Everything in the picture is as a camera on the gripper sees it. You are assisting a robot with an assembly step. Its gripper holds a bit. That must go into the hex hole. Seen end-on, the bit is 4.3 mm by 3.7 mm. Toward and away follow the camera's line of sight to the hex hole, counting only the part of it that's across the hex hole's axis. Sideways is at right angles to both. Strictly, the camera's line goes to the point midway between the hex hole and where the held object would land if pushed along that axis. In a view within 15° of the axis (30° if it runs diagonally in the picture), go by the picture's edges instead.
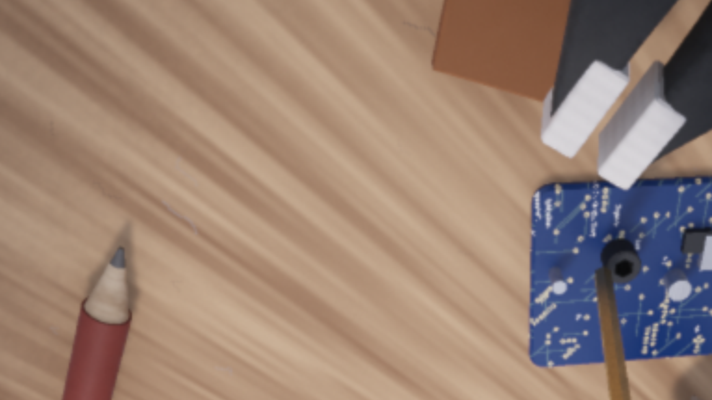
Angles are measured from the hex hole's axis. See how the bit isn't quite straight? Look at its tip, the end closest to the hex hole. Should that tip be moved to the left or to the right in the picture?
Left

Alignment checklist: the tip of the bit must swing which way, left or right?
left

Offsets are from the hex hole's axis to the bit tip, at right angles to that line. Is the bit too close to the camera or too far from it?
Too close

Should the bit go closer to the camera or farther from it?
Farther

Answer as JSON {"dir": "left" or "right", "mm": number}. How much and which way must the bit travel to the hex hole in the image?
{"dir": "right", "mm": 4.9}
